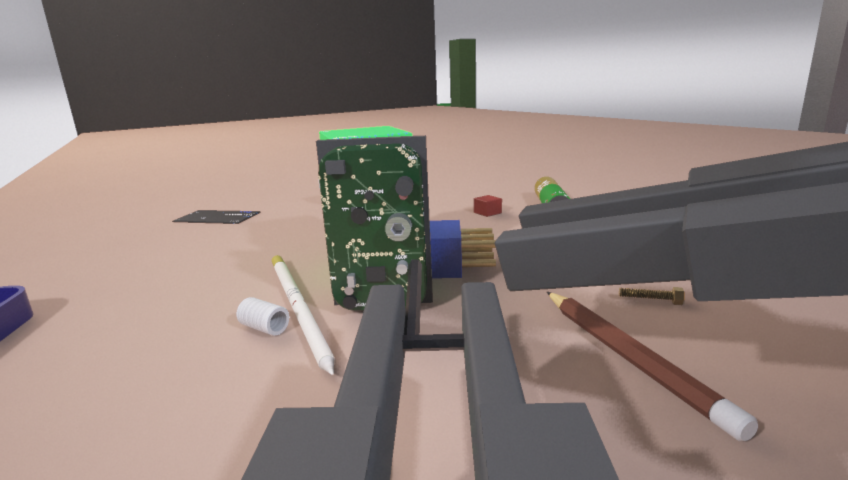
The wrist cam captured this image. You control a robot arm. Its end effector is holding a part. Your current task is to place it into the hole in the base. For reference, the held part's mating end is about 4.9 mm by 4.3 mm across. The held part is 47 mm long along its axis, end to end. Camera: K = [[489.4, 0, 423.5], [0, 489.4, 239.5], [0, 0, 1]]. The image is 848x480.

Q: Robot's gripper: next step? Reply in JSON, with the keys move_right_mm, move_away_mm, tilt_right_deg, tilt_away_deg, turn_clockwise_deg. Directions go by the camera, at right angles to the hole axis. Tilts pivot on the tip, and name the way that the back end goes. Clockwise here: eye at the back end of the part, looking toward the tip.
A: {"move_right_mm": -9.9, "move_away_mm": 2.2, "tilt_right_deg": -3, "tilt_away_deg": -10, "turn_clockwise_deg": 0}
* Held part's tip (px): (415, 263)
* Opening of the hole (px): (397, 229)
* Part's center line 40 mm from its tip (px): (411, 332)
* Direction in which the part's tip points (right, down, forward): [0.01, -0.48, 0.88]
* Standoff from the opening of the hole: 44.2 mm
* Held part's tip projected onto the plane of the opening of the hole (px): (419, 228)
